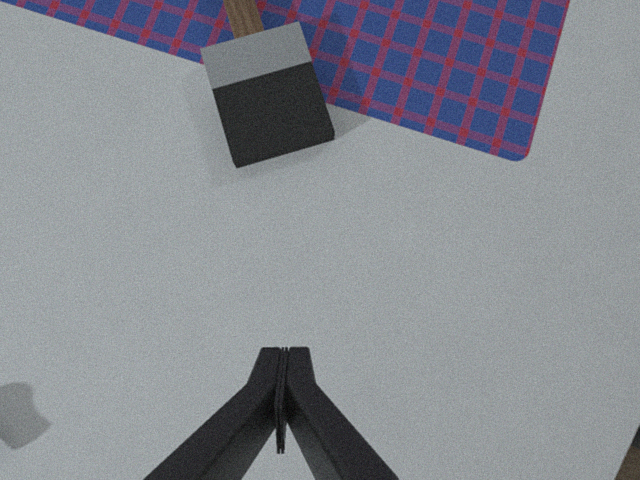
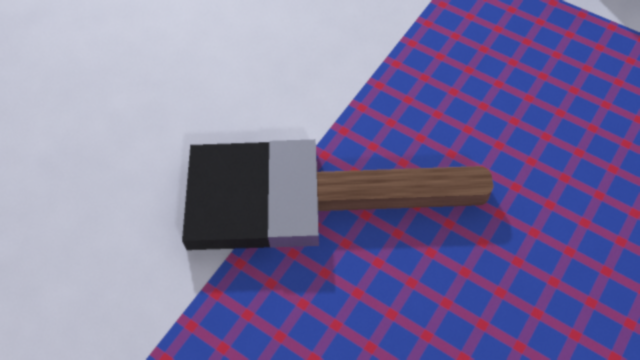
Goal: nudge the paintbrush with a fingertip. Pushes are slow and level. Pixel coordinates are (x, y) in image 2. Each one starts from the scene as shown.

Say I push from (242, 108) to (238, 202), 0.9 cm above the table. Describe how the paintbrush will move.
It slides, and turns counterclockwise by about 25° (seen from above).

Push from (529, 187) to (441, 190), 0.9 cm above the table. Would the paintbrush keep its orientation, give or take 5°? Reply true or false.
true

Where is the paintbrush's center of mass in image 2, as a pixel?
(303, 191)
